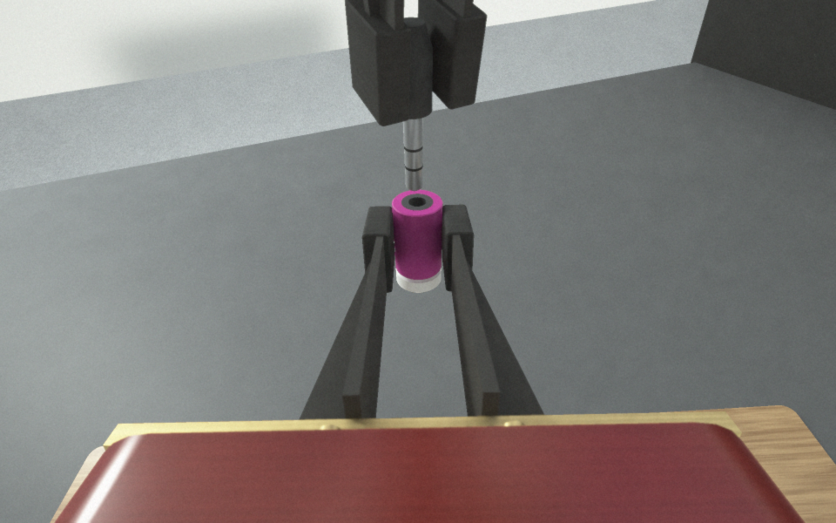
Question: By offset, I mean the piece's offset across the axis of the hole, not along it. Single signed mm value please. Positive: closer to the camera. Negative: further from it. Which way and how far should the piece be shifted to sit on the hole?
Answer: -3.8
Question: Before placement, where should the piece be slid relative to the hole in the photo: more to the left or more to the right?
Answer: It should be slid more to the right.
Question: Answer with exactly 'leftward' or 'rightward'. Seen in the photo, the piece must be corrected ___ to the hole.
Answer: rightward
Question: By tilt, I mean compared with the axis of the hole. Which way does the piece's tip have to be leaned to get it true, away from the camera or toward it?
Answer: Toward
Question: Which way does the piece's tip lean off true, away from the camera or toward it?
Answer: Away
